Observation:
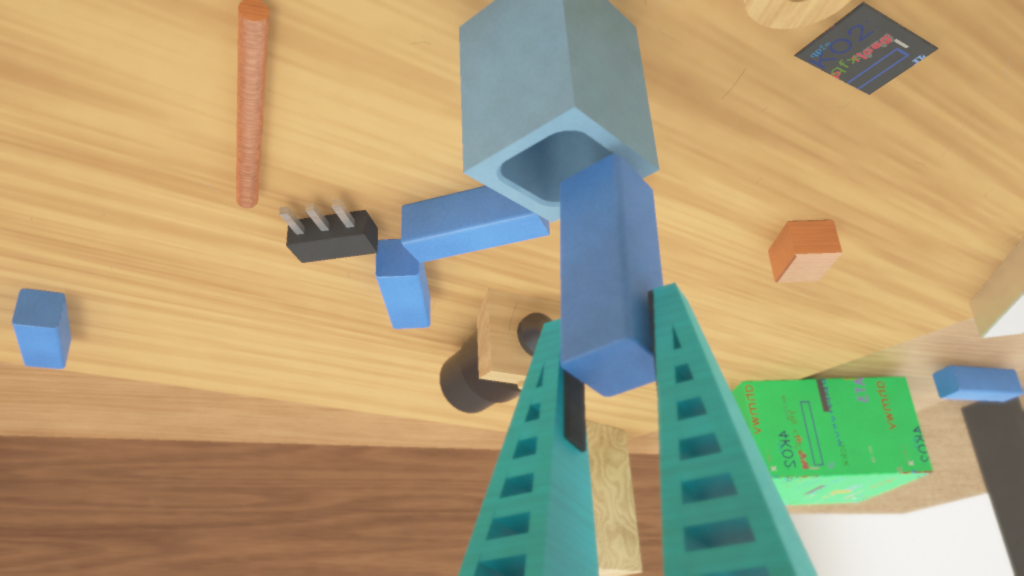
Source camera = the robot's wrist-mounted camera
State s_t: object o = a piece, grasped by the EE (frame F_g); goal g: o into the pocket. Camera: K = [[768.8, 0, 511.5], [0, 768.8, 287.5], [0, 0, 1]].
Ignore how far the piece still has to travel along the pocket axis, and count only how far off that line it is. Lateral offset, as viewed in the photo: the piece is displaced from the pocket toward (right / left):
Right
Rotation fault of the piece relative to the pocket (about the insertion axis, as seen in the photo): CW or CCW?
CW
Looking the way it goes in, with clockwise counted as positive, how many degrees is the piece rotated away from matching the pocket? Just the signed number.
+2.5
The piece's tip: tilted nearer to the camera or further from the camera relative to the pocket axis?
Further
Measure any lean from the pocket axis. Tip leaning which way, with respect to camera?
Away from the camera.
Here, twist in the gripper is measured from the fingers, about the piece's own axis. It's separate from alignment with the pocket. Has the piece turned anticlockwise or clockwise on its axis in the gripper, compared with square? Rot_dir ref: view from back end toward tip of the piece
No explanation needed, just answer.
Anticlockwise
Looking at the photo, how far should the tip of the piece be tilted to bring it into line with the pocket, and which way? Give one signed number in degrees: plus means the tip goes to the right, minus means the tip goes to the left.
-3.2°
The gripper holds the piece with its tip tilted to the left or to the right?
The tip is tilted to the right.
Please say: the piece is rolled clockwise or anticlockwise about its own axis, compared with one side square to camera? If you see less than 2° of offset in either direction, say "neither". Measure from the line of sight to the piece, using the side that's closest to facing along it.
Anticlockwise
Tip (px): x=606, y=187
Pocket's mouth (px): x=562, y=171
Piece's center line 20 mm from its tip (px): x=611, y=266
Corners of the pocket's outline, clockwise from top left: x=490, y=172, x=571, y=126, x=633, y=170, x=554, y=209
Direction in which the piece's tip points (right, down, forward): [0.03, -0.79, 0.61]
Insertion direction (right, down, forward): [-0.05, -0.90, 0.44]
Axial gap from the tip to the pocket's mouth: 4.6 mm
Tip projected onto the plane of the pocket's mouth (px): x=604, y=168
